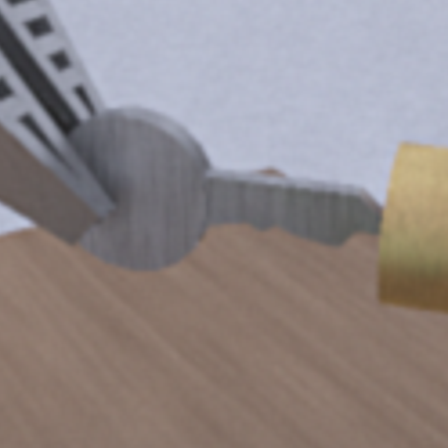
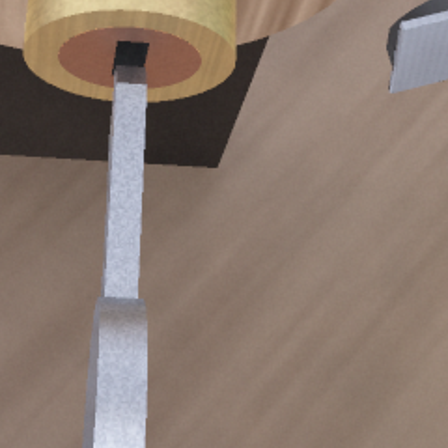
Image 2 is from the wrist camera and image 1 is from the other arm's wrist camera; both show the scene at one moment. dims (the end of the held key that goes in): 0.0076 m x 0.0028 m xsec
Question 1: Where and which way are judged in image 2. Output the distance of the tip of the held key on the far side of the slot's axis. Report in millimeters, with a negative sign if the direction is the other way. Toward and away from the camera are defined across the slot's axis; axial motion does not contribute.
0
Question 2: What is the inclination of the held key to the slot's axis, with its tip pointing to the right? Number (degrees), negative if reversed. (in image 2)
0
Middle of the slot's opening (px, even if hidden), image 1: (392, 223)
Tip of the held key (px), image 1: (382, 221)
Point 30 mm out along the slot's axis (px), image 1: (162, 193)
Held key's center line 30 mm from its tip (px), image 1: (153, 192)
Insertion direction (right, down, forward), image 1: [0.97, 0.14, -0.21]
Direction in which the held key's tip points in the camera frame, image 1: [0.97, 0.14, -0.21]
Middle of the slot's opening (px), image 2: (130, 59)
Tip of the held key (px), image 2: (129, 71)
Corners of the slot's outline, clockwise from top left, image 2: (117, 40), (149, 42), (142, 77), (111, 75)
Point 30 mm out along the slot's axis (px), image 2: (113, 382)
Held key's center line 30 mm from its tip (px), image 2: (113, 398)
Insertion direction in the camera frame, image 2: [0.00, -0.88, 0.48]
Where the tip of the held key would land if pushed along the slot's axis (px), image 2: (130, 59)
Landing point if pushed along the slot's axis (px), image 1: (392, 223)
